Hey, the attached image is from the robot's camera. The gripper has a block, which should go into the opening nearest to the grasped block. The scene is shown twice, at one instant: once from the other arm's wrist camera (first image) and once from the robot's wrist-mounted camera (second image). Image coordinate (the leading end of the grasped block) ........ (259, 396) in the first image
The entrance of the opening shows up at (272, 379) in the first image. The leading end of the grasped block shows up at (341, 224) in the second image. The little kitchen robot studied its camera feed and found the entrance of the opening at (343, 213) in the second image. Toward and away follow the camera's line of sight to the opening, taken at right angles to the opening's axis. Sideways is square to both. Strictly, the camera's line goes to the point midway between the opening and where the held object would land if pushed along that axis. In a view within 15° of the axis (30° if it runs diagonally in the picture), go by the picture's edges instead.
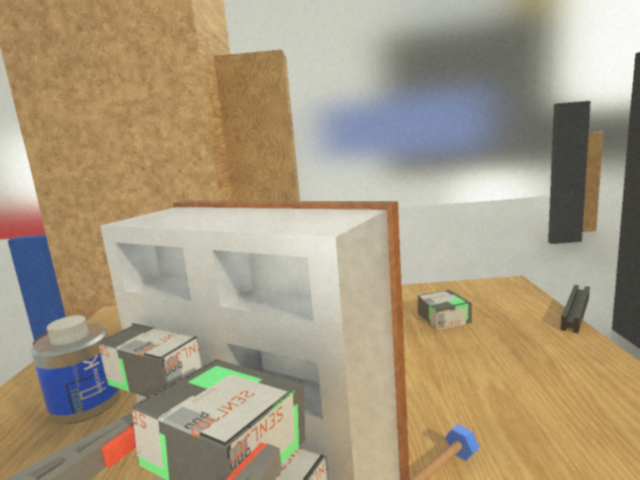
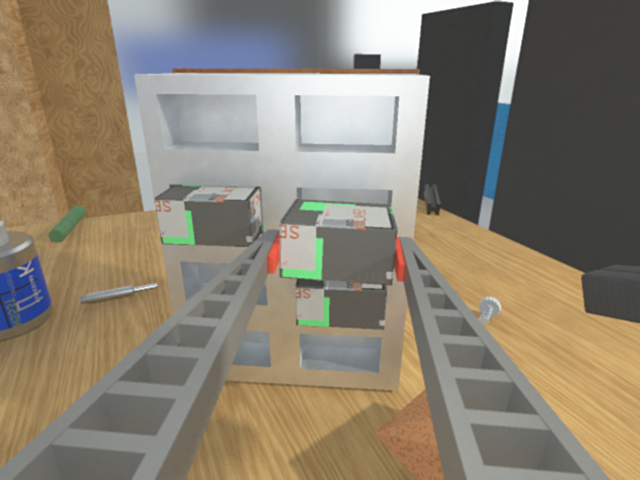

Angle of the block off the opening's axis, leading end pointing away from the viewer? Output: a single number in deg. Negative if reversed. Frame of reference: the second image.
5

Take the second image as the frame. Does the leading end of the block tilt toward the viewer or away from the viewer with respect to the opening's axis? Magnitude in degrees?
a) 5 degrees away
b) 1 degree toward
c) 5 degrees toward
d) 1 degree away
a

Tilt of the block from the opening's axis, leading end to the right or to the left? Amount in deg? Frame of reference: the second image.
1 degree right

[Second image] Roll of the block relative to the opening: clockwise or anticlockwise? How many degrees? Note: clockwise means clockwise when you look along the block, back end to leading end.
1 degree clockwise

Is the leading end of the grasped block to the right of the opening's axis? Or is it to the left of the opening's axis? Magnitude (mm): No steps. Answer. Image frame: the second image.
0.5 mm left

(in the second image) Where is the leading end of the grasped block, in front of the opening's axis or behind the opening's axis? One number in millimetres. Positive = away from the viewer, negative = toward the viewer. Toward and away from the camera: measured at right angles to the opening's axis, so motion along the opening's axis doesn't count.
2.7
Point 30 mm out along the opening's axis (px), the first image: (219, 427)
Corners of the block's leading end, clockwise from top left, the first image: (219, 360), (303, 384), (304, 436), (221, 406)
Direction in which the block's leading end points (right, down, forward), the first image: [0.51, -0.16, 0.85]
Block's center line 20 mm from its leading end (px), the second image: (339, 238)
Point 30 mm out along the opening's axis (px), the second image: (341, 238)
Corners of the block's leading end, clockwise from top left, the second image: (297, 200), (388, 205), (384, 248), (296, 243)
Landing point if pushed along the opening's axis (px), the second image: (342, 218)
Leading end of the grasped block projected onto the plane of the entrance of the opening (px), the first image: (271, 385)
